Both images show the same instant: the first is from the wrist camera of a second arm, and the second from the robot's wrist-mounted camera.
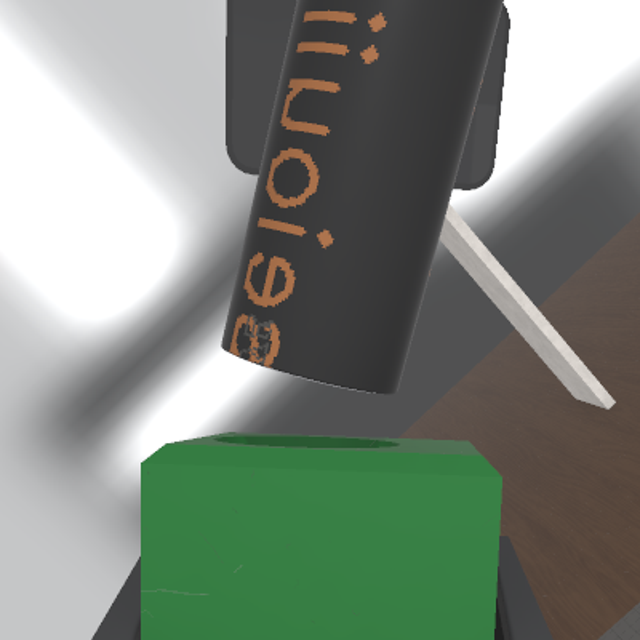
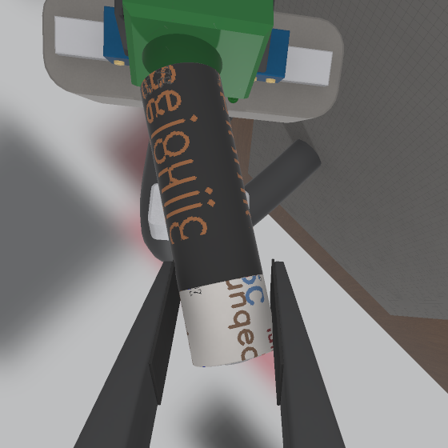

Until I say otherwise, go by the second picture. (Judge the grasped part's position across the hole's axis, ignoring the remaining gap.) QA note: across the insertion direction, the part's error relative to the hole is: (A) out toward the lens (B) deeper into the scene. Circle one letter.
A
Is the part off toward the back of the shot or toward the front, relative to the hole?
Toward the front
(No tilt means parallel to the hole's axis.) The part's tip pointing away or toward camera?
toward
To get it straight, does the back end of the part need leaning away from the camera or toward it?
Toward the camera
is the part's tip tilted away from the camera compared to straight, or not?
no
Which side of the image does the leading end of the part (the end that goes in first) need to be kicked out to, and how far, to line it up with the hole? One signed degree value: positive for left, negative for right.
-13.3°
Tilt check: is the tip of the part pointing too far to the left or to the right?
left
